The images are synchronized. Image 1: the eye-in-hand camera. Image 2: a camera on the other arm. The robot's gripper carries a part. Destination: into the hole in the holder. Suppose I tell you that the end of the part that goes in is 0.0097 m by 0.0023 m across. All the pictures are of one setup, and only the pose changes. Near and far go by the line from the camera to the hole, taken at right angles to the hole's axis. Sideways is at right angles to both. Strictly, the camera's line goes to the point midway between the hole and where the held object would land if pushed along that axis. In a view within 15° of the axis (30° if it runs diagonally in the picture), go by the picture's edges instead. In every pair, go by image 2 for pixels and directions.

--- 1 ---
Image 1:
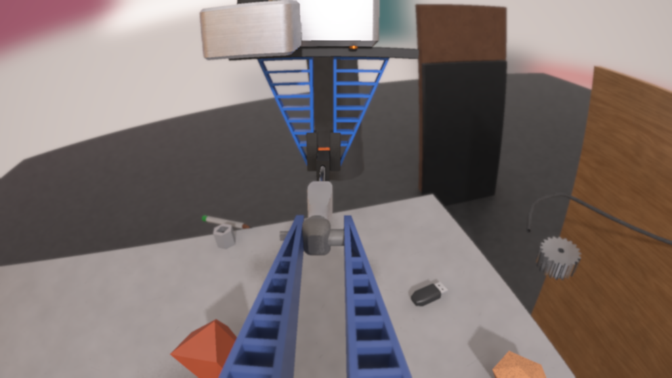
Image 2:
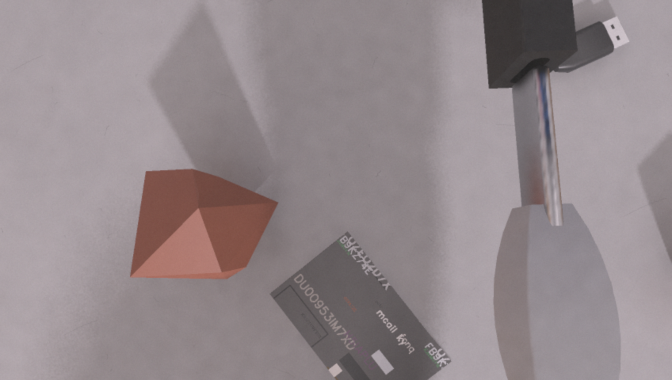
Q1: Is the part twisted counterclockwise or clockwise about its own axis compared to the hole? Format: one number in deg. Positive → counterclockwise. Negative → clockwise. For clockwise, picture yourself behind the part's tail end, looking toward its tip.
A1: 0
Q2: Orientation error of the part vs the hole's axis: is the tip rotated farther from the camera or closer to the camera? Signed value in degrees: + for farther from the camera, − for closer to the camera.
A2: 0

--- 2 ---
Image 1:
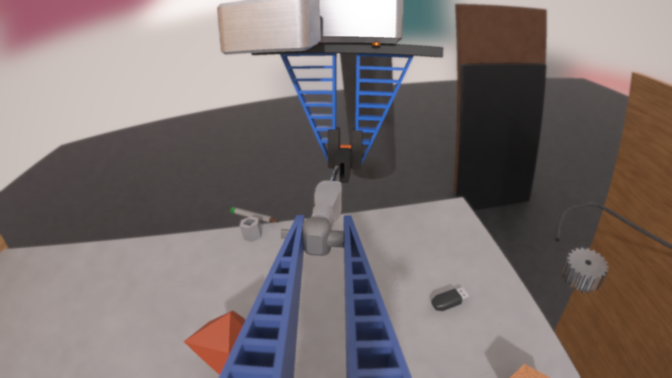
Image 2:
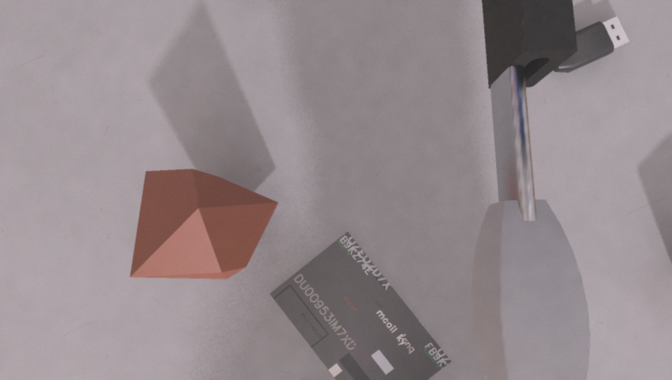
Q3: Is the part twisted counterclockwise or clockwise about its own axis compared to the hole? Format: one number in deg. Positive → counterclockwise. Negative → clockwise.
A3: 0
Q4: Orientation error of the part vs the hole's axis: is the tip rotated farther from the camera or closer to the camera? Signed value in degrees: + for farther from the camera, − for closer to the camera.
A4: 0

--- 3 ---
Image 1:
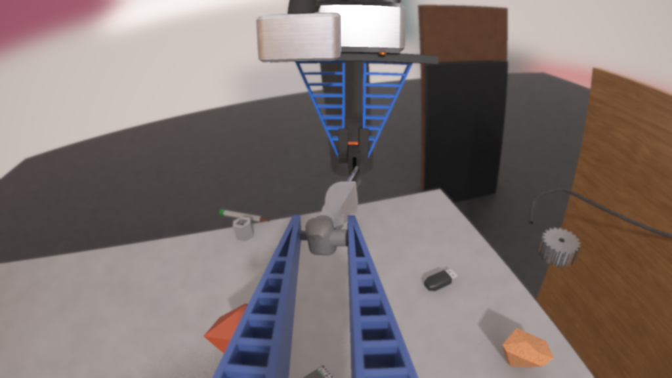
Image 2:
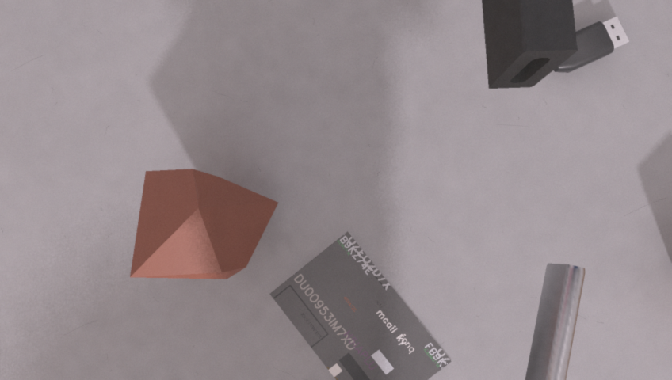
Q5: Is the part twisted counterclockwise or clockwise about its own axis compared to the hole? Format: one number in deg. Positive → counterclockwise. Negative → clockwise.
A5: +8

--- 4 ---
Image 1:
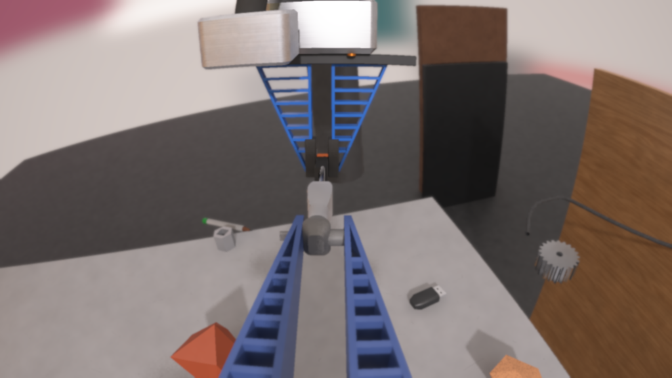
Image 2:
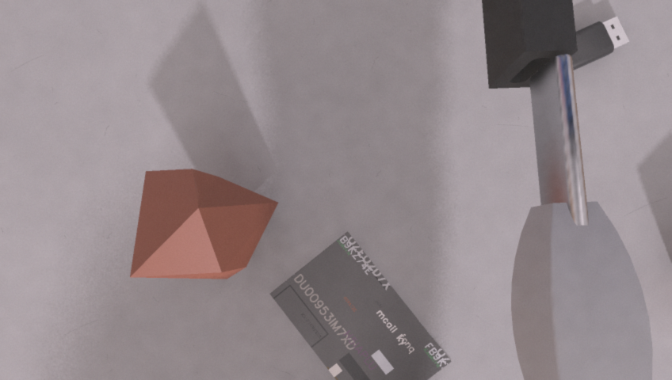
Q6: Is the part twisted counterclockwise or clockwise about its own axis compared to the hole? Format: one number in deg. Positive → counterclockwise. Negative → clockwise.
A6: 0
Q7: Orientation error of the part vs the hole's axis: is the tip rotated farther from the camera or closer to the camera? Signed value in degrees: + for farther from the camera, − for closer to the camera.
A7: 0

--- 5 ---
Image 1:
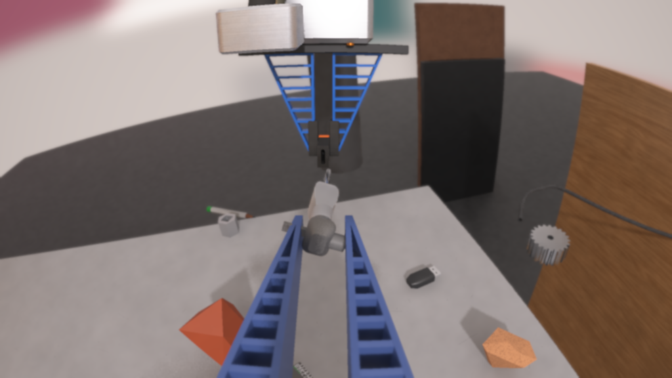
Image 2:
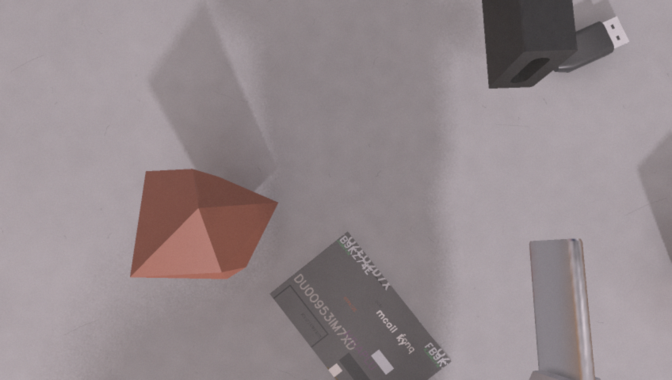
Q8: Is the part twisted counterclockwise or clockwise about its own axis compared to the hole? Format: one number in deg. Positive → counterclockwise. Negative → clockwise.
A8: -17
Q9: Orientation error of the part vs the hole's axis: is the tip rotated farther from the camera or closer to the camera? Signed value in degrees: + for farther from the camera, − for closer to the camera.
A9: +2
